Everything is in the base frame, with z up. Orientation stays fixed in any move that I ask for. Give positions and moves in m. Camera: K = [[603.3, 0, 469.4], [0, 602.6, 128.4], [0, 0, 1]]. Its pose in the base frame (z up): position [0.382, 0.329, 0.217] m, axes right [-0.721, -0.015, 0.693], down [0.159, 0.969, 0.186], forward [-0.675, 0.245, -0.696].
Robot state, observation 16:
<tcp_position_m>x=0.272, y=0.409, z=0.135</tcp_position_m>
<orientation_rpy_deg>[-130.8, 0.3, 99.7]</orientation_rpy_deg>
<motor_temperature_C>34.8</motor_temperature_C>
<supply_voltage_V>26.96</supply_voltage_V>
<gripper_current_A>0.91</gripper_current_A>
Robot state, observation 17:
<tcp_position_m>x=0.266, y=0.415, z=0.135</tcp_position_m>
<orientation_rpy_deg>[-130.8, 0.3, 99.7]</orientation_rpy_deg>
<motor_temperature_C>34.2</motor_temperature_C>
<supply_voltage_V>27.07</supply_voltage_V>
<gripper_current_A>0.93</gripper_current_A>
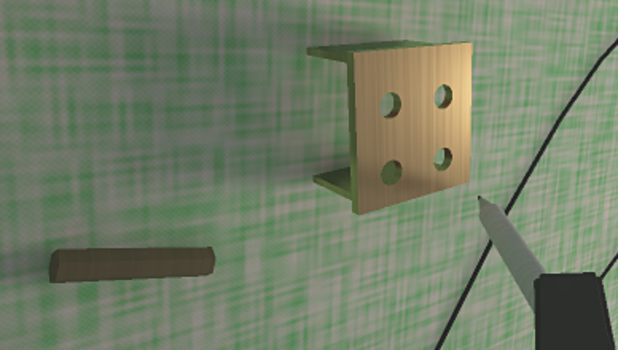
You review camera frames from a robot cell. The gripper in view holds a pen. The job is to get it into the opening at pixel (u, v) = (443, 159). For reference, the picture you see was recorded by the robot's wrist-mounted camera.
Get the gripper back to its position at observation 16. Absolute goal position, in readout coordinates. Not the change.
x=0.272, y=0.409, z=0.135
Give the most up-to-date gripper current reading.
0.93 A
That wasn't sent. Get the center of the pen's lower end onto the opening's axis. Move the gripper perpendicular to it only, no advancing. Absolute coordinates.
x=0.279, y=0.398, z=0.135
